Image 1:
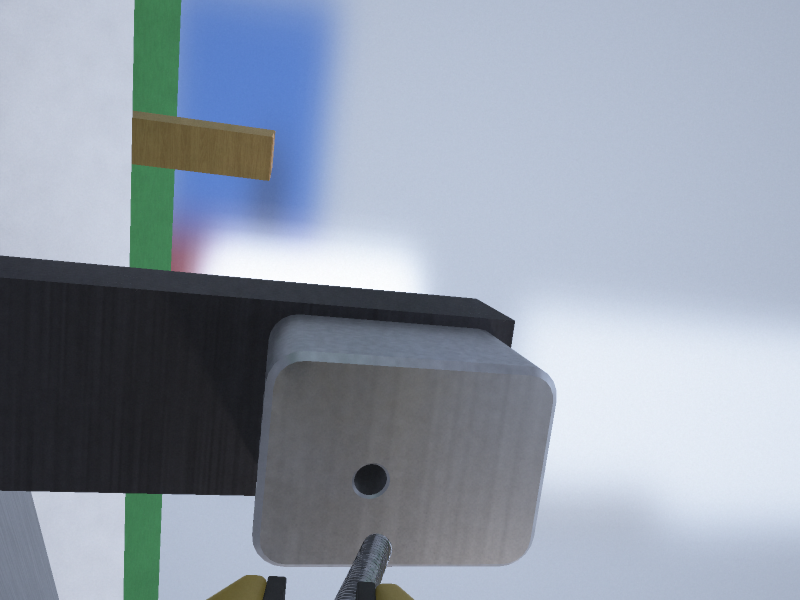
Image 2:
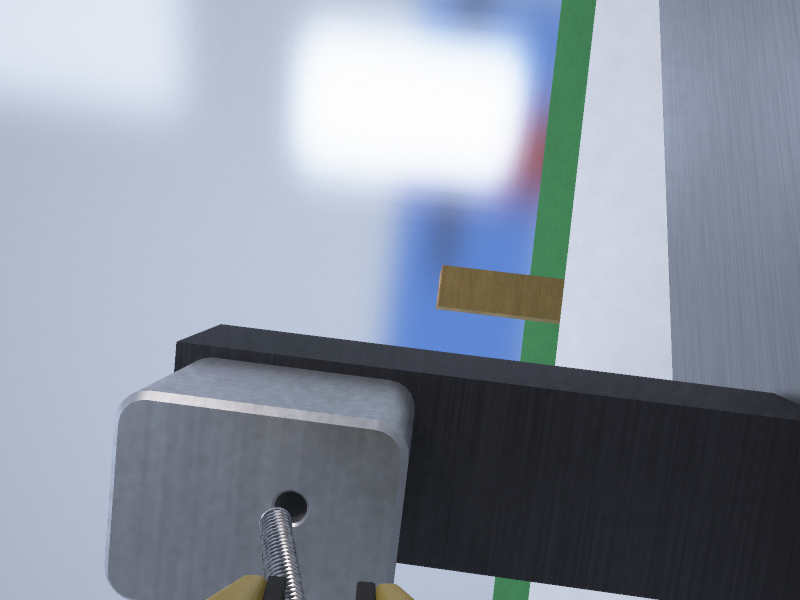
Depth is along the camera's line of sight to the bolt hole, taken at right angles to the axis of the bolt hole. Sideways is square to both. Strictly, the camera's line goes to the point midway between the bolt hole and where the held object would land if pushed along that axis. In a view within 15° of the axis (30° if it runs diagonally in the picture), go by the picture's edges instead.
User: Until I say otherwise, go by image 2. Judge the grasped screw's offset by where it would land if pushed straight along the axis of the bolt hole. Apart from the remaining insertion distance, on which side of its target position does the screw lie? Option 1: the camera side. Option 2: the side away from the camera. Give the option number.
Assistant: 1
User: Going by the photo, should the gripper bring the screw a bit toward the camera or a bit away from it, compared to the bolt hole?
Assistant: A bit away from the camera, 4 mm.
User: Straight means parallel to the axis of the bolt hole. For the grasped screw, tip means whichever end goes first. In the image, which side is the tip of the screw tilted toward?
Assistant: Left
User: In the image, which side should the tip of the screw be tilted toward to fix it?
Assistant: Right
